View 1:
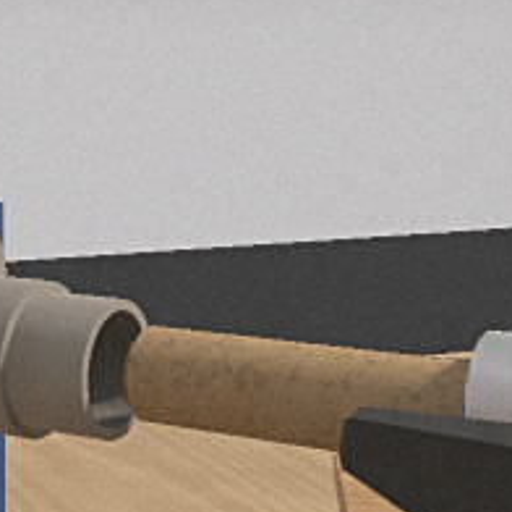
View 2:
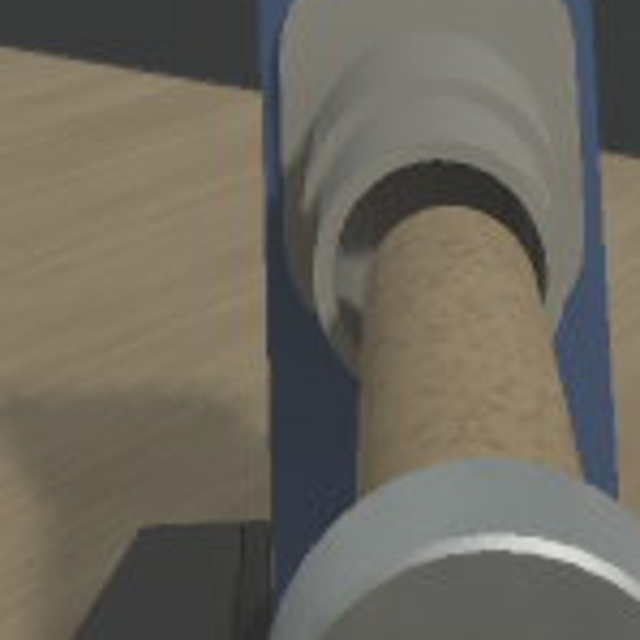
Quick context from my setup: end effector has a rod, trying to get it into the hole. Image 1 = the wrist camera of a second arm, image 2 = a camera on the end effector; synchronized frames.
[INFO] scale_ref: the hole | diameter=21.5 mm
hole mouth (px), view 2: [439, 274]
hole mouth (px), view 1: [118, 369]
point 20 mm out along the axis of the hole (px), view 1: [216, 382]

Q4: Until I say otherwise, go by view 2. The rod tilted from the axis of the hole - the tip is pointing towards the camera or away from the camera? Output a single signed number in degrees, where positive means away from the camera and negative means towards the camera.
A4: 0.0
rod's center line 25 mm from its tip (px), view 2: [462, 413]
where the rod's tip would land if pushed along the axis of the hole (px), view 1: [120, 369]
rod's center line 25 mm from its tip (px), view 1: [268, 389]
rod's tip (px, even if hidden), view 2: [450, 293]
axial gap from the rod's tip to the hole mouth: 4.5 mm
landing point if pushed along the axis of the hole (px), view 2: [448, 275]
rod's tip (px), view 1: [141, 372]
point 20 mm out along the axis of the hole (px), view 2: [446, 361]
